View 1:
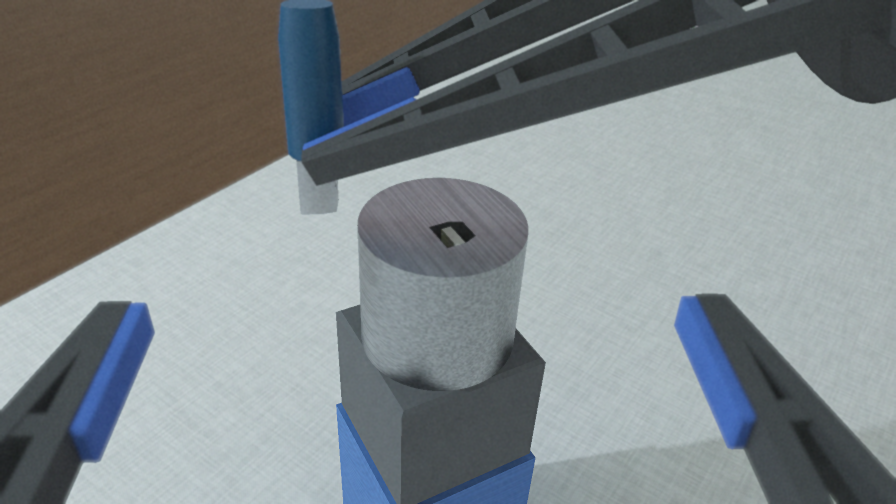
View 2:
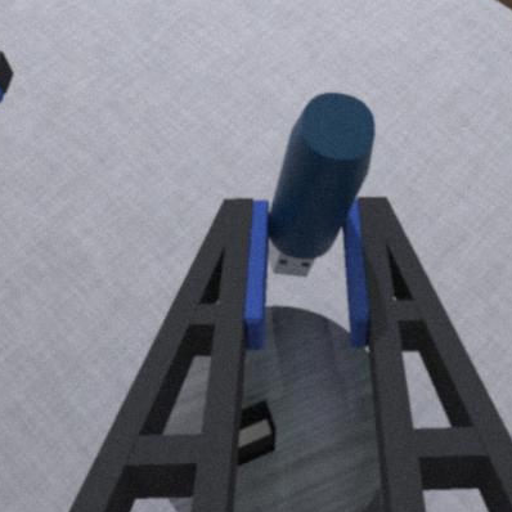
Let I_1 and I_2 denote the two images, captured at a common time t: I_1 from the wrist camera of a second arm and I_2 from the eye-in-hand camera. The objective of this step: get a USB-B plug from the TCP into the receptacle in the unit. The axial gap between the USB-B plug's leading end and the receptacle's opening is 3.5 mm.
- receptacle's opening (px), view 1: [453, 232]
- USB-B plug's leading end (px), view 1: [320, 206]
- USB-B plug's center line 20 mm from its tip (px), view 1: [314, 114]
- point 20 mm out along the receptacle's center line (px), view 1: [458, 149]
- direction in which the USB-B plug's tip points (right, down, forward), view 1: [-0.02, 0.87, 0.48]
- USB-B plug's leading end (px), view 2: [291, 255]
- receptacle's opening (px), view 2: [248, 433]
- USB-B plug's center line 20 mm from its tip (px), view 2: [310, 203]
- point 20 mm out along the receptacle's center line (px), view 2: [238, 409]
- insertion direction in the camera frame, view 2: [-0.04, 0.50, 0.86]
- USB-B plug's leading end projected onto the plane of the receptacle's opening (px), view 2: [291, 263]
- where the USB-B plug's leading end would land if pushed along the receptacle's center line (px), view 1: [321, 220]
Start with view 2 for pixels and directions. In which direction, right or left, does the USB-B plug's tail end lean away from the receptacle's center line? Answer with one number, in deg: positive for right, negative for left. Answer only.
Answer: 8.6
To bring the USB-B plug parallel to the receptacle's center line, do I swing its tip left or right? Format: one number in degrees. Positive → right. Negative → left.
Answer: 8.6
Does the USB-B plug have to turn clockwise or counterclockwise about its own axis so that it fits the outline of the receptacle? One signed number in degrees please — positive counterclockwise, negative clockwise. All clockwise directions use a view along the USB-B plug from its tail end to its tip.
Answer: 25.5
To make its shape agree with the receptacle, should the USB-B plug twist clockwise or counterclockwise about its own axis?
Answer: counterclockwise
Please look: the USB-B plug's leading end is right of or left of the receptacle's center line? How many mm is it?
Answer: 10.5 mm right
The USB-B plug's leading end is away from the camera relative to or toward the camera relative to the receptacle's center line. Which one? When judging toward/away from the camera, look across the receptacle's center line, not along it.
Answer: away
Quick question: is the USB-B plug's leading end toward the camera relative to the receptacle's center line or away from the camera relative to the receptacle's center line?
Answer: away
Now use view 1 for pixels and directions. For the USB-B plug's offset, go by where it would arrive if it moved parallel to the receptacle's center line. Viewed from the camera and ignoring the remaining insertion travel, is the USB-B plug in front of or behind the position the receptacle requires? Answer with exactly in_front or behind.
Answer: behind
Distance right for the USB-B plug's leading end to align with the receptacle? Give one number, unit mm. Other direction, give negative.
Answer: 27.9
